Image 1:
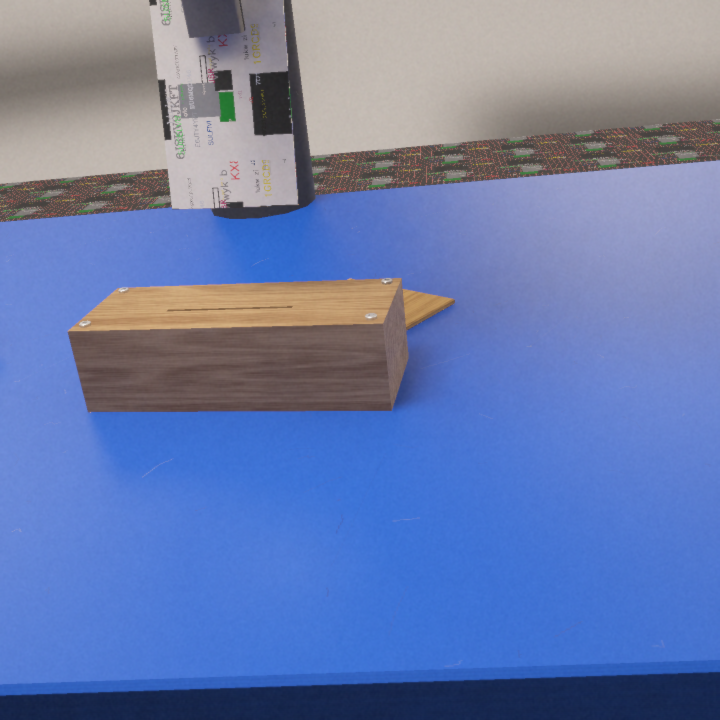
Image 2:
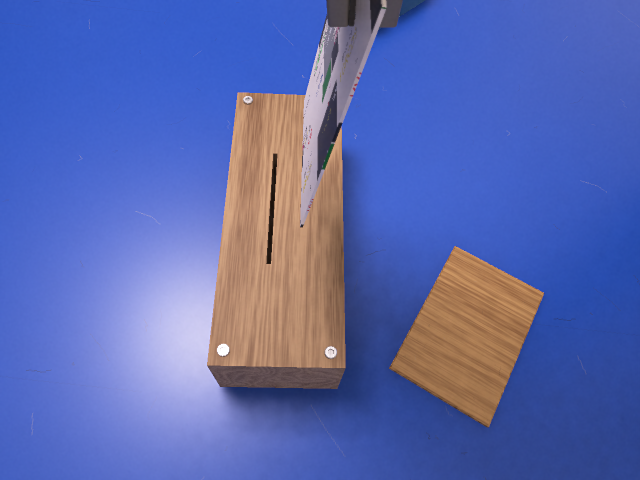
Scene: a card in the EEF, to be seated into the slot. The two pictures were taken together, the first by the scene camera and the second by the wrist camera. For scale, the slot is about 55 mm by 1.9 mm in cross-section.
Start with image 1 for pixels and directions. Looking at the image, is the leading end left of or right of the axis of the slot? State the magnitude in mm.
right, 9.2 mm
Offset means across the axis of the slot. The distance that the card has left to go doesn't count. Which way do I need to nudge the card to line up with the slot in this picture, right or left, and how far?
Left, 9.2 mm
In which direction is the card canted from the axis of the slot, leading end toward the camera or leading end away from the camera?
toward
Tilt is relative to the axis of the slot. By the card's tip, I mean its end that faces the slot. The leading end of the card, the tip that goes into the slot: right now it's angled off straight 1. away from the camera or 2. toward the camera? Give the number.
2
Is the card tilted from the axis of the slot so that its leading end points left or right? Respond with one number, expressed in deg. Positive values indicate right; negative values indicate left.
-4
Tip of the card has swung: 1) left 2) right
1
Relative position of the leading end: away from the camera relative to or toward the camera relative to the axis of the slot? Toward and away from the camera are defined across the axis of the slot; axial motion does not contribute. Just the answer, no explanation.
away
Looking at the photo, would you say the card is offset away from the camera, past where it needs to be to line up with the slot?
Yes
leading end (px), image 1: (234, 207)
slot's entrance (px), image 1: (228, 308)
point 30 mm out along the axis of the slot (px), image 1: (216, 239)
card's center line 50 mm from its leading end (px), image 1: (222, 80)
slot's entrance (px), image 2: (272, 205)
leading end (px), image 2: (303, 160)
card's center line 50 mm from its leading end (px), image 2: (336, 51)
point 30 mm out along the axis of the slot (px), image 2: (269, 163)
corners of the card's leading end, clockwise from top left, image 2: (303, 104), (306, 104), (302, 224), (300, 223)
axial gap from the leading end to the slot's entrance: 39.5 mm
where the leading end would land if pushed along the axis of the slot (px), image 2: (301, 216)
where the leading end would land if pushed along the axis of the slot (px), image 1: (249, 297)
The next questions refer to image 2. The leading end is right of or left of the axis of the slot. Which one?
right
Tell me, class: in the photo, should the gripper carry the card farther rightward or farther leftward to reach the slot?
It should carry it farther leftward.
